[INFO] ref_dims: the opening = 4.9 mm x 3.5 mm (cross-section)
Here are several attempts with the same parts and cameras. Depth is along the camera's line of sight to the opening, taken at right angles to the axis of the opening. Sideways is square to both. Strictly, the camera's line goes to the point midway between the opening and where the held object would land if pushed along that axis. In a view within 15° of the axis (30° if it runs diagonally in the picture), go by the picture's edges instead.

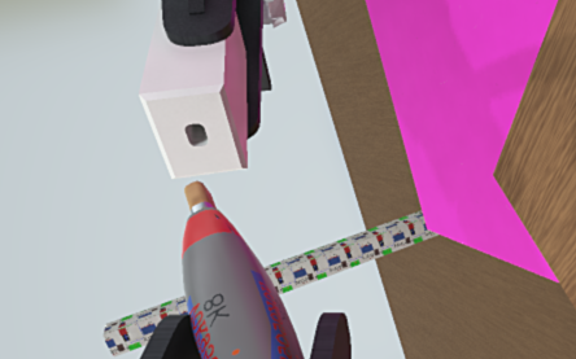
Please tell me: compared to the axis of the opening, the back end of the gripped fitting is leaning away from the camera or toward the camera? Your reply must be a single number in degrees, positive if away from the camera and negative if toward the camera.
-4

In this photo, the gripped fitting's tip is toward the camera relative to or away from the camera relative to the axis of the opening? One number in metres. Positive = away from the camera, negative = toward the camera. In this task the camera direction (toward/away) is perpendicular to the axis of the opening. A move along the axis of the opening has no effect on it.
-0.0018

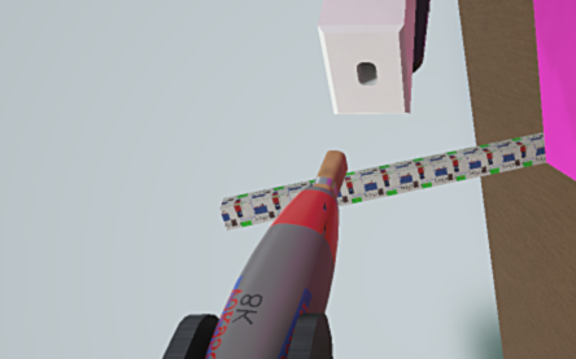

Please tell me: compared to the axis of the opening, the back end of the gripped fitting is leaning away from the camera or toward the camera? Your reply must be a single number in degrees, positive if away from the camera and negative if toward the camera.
+3

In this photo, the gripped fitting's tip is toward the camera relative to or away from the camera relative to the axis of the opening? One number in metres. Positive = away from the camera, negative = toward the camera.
+0.0029

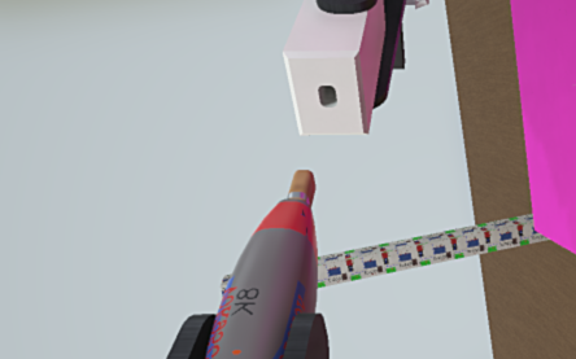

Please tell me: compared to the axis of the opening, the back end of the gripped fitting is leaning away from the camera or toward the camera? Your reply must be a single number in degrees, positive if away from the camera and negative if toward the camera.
0

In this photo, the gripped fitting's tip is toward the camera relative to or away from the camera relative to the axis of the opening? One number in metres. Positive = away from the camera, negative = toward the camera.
0.0000

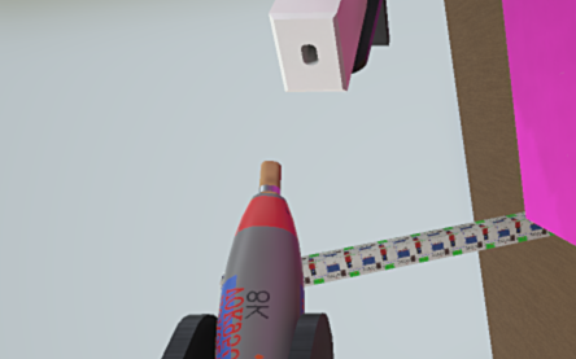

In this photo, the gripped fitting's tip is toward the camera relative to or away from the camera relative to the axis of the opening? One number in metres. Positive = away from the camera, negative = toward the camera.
-0.0032

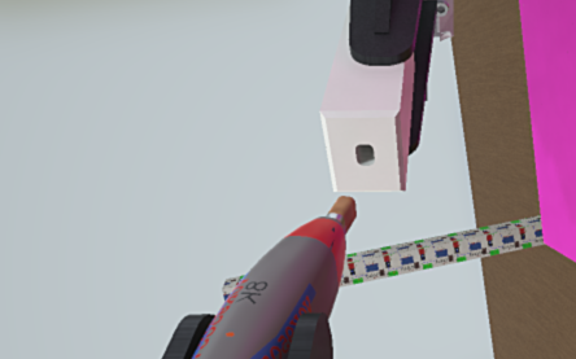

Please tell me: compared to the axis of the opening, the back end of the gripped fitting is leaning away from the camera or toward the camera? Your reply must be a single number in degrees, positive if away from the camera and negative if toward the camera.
-7

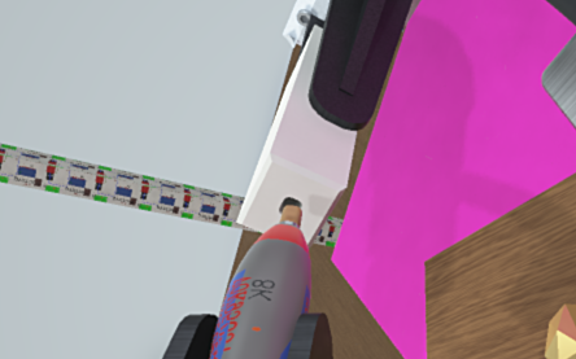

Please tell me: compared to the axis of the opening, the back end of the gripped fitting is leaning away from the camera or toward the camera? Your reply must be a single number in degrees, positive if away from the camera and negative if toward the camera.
-14

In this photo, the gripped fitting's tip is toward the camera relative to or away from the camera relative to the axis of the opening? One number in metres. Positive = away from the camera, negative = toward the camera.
-0.0036

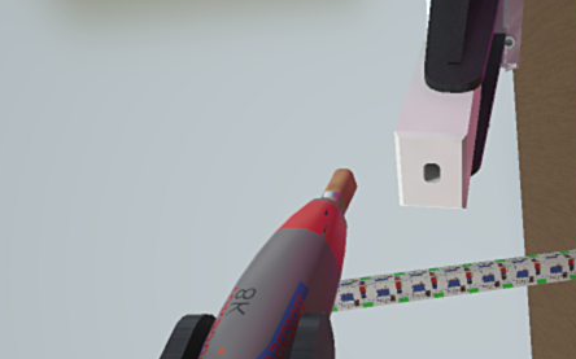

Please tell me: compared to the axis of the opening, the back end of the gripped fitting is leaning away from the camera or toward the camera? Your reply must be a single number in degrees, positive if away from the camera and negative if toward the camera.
+5

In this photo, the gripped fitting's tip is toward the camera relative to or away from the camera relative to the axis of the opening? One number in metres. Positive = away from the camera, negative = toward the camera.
-0.0097

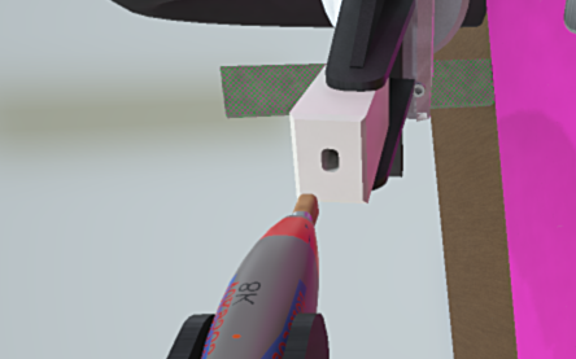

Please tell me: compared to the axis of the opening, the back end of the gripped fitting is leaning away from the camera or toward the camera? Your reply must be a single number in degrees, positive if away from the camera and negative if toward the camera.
+4

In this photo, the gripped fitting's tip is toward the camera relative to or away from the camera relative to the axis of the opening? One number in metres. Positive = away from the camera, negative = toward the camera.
+0.0013
